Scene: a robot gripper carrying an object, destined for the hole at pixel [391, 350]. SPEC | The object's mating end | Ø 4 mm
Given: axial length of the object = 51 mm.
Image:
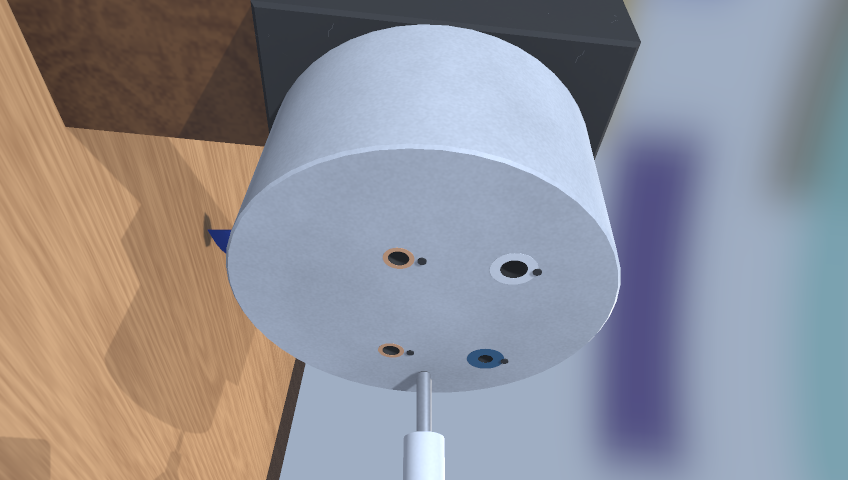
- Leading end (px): (424, 372)
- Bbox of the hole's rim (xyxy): [382, 345, 399, 355]
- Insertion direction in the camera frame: [0.05, -0.73, 0.68]
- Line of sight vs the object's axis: 66°
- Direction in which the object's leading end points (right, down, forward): [0.00, -0.79, 0.61]
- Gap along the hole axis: 0.3 mm
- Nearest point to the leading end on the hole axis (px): (390, 351)
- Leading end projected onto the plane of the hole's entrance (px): (424, 371)
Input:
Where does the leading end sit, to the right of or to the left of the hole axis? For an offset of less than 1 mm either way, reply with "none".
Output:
Right
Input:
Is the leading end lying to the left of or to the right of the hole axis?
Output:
Right
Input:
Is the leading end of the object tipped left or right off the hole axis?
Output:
Left
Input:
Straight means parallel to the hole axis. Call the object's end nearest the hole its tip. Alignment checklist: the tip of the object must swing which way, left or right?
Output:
right
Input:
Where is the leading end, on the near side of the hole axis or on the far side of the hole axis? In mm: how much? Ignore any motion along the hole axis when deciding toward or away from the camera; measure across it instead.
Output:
9.8 mm to the far side
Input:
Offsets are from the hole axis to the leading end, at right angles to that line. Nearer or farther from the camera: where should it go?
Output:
nearer
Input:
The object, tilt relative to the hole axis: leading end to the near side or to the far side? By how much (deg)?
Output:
5° to the near side
